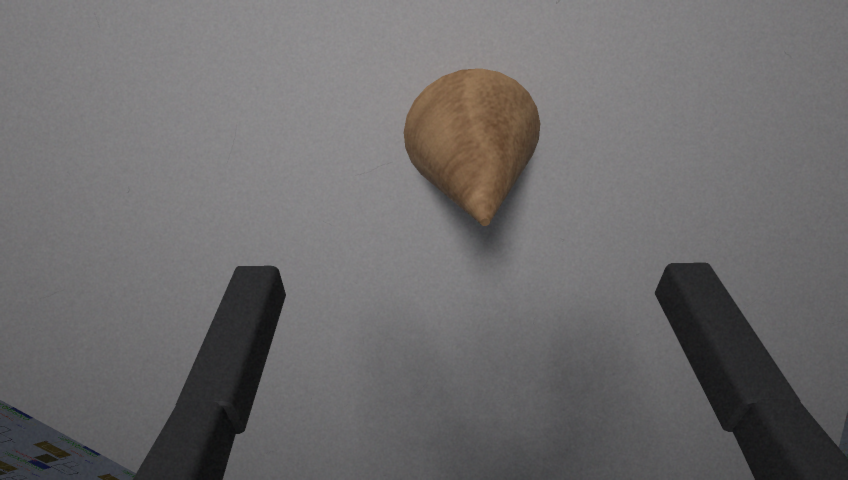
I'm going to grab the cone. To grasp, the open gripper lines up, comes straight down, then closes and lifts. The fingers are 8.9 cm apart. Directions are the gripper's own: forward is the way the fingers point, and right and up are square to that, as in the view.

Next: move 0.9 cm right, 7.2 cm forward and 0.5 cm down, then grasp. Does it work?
No.

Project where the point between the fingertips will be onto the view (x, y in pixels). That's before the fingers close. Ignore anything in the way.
(480, 147)

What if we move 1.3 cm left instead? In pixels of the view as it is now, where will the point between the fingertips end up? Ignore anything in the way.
(414, 280)

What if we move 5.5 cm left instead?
(238, 281)

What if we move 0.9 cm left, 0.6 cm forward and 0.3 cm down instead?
(430, 272)

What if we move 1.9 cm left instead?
(390, 279)

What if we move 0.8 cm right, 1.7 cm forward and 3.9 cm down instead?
(486, 329)

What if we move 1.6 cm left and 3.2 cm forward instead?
(406, 201)

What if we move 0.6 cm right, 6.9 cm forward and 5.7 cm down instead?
(464, 260)

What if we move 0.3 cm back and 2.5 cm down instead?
(466, 354)
